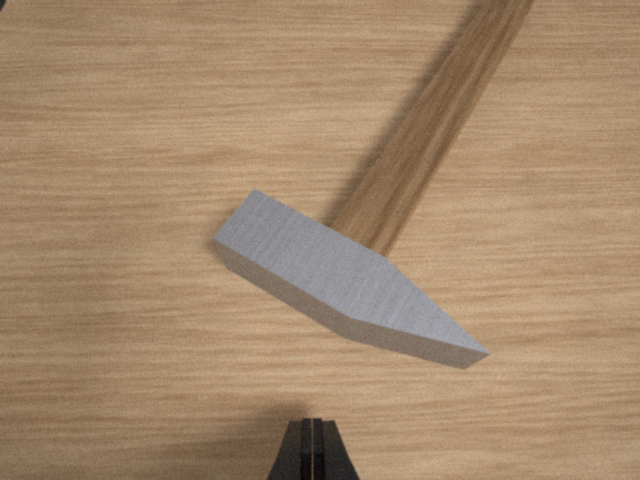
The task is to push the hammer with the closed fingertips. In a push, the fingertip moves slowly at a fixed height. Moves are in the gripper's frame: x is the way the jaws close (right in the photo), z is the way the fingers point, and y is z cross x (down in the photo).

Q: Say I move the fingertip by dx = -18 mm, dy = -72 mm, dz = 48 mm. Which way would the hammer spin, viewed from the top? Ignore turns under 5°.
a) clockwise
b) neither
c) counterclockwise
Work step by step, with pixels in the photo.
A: The push goes from (311, 438) to (259, 170).
In the photo, it goes mostly up.
The center of mass is at (344, 251).
The push's line passes left of the center of mass.
Pushing up, left of the center of mass, turns it clockwise.
Answer: a

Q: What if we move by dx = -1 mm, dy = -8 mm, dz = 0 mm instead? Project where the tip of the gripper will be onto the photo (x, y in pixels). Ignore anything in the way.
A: (307, 408)

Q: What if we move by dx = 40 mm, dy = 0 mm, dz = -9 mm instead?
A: (479, 458)
